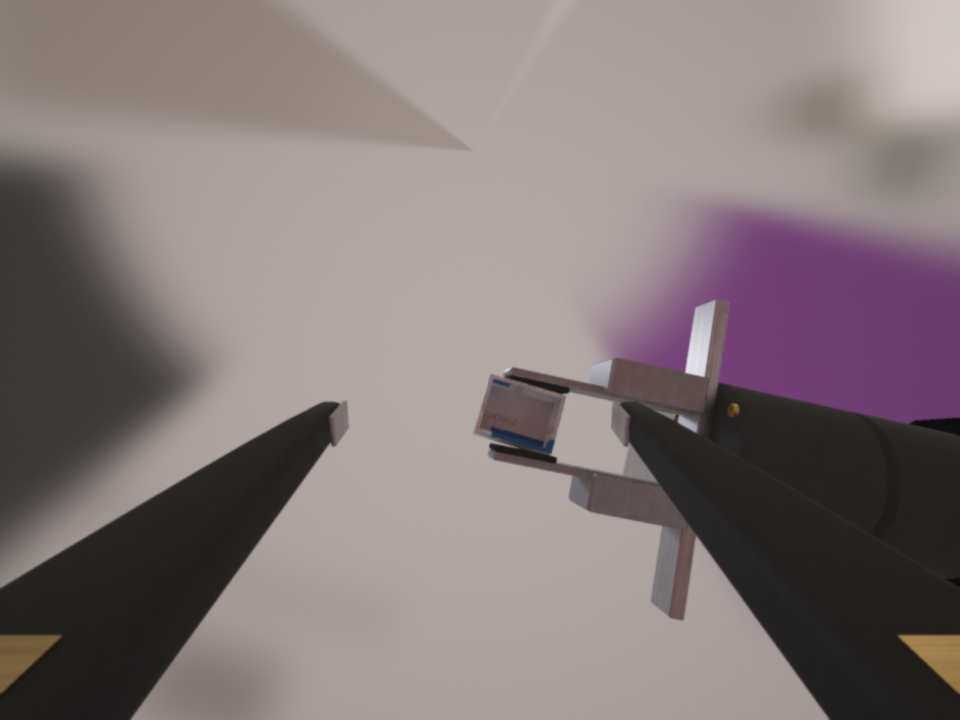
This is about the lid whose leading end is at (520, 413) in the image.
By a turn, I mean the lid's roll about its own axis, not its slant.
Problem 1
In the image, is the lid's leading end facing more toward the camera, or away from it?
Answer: toward
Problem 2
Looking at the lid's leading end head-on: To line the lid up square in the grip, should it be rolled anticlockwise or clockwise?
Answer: anticlockwise
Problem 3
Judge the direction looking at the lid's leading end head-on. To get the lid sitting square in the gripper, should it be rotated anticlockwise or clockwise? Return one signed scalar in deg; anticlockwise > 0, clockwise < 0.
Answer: 5
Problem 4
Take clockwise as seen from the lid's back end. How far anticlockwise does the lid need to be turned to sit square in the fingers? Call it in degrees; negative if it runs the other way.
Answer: -5
